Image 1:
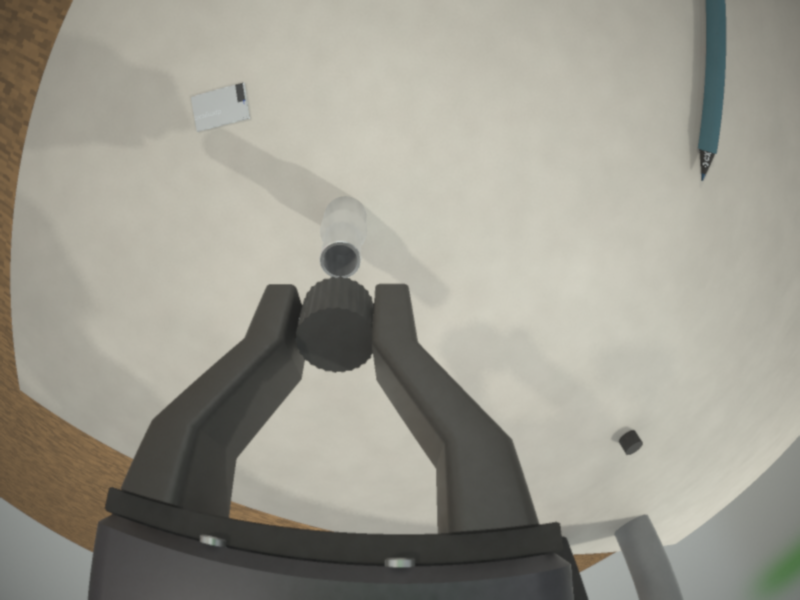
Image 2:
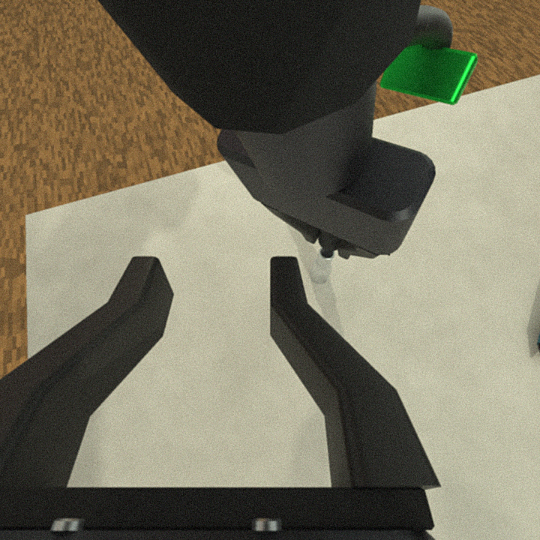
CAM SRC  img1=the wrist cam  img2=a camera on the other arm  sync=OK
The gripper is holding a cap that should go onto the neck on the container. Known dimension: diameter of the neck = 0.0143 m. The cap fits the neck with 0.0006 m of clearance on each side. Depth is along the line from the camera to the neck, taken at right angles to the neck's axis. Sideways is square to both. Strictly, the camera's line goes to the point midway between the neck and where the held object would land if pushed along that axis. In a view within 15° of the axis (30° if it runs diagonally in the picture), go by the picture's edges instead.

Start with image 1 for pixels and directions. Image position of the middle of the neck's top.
[340, 260]

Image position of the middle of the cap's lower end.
[338, 308]

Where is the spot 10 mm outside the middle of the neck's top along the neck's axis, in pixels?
[338, 274]

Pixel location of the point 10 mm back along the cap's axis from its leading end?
[336, 328]

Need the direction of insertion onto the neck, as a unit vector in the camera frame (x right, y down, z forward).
[-0.11, -0.51, 0.85]

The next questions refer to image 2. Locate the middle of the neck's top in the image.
[327, 252]

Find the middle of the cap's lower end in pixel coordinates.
[330, 240]

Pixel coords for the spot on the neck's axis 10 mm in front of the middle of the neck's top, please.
[328, 246]

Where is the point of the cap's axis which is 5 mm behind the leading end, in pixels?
[331, 236]

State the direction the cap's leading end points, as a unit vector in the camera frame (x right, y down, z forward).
[0.00, 0.44, 0.90]

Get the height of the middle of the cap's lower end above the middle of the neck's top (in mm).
25.1

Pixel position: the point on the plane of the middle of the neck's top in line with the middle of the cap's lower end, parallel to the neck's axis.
[325, 255]

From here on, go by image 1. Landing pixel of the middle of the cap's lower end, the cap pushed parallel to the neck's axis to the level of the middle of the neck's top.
[341, 269]

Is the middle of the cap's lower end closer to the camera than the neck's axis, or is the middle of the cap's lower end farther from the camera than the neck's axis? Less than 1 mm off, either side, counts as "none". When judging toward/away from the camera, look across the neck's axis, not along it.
farther

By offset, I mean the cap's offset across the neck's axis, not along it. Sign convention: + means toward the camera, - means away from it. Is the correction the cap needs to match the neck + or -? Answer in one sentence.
The correction is +.

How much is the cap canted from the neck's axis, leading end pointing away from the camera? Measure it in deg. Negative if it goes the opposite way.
0

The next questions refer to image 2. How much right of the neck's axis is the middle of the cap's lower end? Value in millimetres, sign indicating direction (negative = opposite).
-0.4
